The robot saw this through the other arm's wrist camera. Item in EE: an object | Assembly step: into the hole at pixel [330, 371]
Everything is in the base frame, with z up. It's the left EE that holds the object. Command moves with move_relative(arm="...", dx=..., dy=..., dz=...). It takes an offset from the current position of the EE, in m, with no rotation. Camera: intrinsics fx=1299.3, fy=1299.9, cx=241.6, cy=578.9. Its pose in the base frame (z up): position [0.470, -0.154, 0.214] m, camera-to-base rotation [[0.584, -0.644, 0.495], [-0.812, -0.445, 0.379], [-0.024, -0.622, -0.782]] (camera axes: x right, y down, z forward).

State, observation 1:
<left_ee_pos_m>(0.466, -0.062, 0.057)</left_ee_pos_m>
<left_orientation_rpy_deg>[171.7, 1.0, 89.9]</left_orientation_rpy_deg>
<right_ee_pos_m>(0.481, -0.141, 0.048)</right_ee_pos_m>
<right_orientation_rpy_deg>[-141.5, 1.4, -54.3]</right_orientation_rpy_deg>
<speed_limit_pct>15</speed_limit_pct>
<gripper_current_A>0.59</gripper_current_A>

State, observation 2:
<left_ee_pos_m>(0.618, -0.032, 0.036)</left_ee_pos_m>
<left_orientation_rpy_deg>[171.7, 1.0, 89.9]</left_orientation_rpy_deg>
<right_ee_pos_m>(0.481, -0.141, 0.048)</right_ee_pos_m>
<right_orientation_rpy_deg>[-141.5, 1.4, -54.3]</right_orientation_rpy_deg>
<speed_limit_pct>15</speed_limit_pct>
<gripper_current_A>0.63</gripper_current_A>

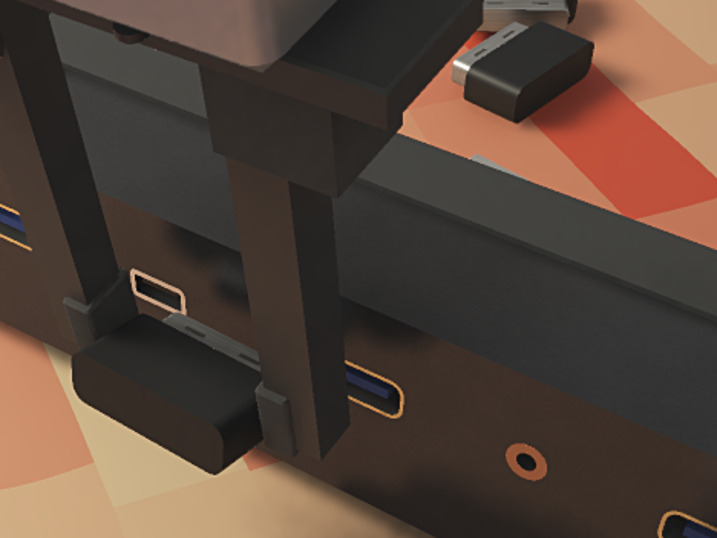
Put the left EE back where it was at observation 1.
move_relative(arm="left", dx=-0.152, dy=-0.030, dz=0.021)
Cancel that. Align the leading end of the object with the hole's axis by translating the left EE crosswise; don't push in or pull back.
move_relative(arm="left", dx=0.000, dy=-0.019, dz=-0.001)
